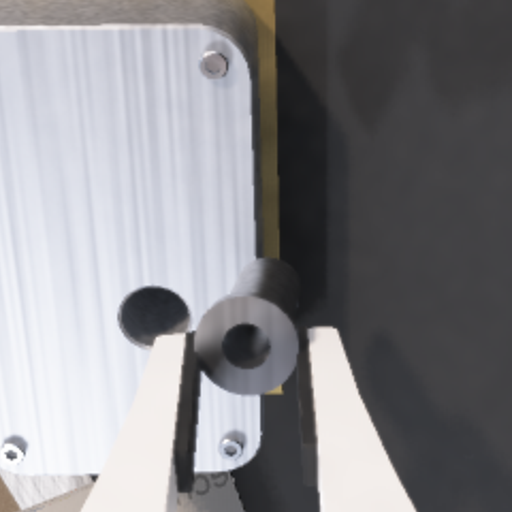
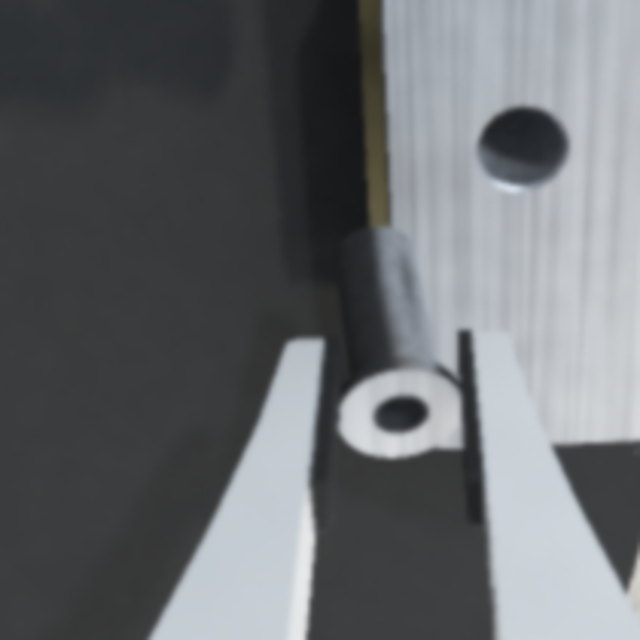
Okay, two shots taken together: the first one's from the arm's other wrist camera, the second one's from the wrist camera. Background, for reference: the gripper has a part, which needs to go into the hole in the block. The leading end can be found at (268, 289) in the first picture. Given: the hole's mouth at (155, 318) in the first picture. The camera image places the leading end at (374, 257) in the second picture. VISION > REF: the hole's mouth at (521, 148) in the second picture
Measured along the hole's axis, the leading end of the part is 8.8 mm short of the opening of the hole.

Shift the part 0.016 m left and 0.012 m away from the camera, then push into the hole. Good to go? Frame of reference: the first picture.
No. Tilt the part's rear end 7° right and 9° away from the camera, pivoting on its leading end. Then make that move, and guide it straight in.
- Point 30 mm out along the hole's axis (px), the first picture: (130, 428)
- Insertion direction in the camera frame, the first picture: [-0.03, -0.42, 0.91]
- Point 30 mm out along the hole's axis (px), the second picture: (552, 278)
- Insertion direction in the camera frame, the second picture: [-0.08, -0.50, 0.86]
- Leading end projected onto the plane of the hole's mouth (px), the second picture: (374, 221)
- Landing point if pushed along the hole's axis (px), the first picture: (269, 263)
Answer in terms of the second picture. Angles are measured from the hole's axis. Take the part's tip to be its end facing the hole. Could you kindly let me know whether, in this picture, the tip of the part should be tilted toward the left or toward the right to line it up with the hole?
The tip should be tilted toward the right.
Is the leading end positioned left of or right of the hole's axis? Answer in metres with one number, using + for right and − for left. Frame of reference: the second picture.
-0.019
